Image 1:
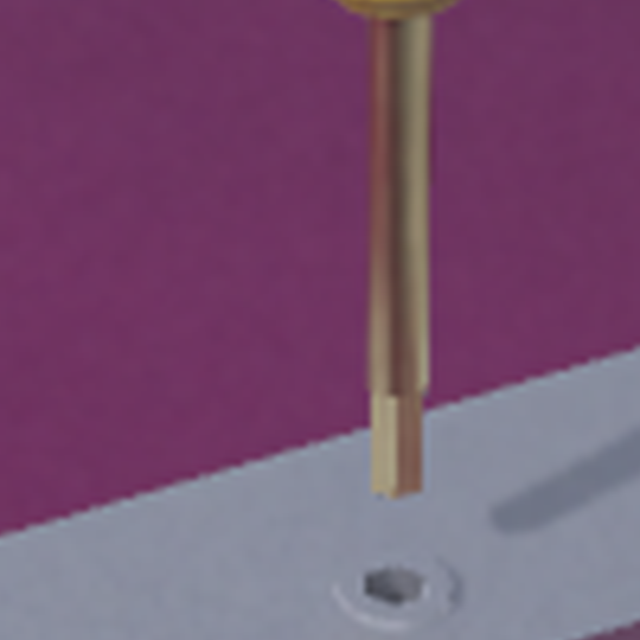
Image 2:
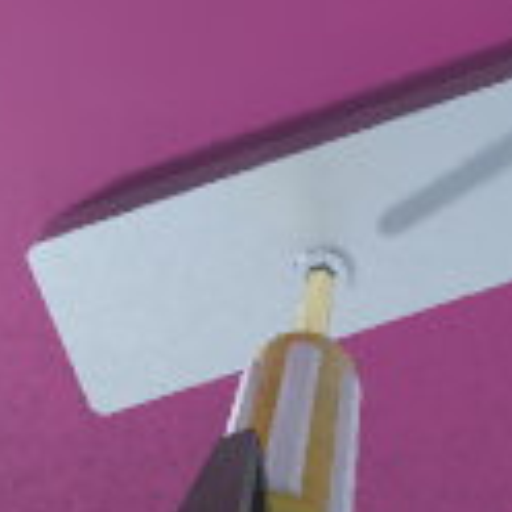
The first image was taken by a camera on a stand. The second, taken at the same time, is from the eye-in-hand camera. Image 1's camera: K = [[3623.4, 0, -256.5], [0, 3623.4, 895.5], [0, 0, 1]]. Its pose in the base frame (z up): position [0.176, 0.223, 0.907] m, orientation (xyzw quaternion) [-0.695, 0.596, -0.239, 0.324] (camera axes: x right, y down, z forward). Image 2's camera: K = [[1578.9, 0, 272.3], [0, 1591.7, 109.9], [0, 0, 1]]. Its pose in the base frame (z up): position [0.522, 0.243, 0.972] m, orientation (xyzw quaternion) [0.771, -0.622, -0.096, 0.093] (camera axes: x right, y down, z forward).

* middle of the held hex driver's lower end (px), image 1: (396, 485)
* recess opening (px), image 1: (395, 585)
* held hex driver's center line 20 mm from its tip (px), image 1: (398, 274)
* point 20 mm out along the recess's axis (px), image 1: (412, 390)
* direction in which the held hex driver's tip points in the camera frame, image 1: [0.10, 0.78, 0.62]
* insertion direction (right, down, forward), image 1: [0.05, 0.73, 0.68]
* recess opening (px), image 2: (321, 277)
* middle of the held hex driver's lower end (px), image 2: (320, 282)
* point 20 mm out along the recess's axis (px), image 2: (320, 322)
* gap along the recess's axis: 8.7 mm
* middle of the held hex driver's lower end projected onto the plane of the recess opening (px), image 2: (320, 264)
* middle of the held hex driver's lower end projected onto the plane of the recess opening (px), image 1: (389, 567)
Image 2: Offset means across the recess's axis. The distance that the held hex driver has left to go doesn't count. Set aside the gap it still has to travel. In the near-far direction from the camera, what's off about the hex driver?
It's too near the camera.
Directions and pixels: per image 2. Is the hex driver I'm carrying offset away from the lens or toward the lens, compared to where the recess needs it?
It's offset toward the lens.
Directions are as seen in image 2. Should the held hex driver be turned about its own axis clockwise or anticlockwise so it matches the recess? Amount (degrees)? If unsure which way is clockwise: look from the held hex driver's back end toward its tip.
Hard to tell from this view: probably between 8° clockwise and 29° anticlockwise. I'd look again from closer, or from another side.
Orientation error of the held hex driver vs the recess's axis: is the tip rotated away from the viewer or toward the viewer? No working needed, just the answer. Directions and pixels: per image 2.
away
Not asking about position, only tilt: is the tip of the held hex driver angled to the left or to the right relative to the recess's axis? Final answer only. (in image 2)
right
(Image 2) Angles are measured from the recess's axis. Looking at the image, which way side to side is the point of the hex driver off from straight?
Right
